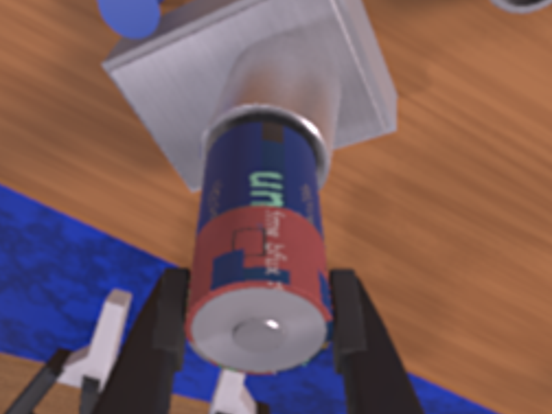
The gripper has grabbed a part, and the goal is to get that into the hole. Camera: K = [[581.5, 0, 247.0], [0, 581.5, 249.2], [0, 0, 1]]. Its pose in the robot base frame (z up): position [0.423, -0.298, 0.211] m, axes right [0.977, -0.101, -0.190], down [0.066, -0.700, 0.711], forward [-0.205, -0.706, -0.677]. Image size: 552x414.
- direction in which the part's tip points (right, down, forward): [0.02, -0.69, 0.72]
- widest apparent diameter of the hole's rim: 109 px
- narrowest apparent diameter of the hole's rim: 86 px

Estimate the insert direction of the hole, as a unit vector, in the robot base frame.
[0.00, 0.00, -1.00]
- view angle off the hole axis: 39°
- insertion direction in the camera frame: [0.19, -0.71, 0.68]

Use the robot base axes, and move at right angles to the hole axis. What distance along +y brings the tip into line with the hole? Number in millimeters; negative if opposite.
-2.4
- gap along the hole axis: 6.7 mm
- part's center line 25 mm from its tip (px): [259, 225]
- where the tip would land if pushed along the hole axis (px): [263, 156]

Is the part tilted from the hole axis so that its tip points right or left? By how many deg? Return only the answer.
9° left

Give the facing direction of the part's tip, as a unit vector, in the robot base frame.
[-0.17, -0.03, -0.98]

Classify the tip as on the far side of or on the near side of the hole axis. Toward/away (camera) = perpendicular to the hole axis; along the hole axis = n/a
near side

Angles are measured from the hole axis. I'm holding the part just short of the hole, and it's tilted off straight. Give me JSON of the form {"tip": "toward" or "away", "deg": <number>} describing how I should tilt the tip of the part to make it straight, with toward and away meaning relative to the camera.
{"tip": "toward", "deg": 4}

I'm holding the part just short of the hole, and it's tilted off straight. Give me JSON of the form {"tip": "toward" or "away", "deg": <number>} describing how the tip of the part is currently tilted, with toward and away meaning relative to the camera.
{"tip": "away", "deg": 4}
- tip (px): [260, 169]

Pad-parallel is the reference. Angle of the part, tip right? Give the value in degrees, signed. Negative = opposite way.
0
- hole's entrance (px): [263, 162]
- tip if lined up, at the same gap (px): [259, 176]
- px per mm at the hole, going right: 3.2
